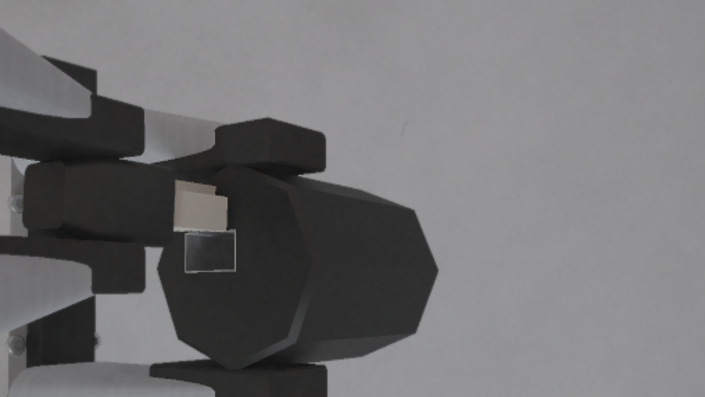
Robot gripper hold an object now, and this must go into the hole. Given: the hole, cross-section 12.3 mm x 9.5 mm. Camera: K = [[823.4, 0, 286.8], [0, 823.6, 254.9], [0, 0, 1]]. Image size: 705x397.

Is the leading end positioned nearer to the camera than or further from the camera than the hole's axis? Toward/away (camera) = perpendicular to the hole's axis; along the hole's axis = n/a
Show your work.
Leading end at (206, 215), hole at (210, 251)
Gap along the axis ≈ 0.7 mm
Pushed straight in, it lands at (208, 215)
Its miss has a component of 5.3 px further from the camera
Scale that way ≈ 3.92 px/mm
Offset = 5.3 / 3.92 = 1.4 mm
So: Further
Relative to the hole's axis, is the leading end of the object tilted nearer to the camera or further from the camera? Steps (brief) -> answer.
If it were straight, the object would be seen about 41° from end-on
It's seen about 44° from end-on
Its back end leans 44 - 41 = 3° further from the camera, so its leading end points nearer to the camera
So: Nearer
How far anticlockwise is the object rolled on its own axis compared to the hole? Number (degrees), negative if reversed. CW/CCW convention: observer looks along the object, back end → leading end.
-3
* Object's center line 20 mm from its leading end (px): (126, 205)
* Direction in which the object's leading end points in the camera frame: [0.62, 0.04, 0.78]
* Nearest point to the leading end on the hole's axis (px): (207, 251)
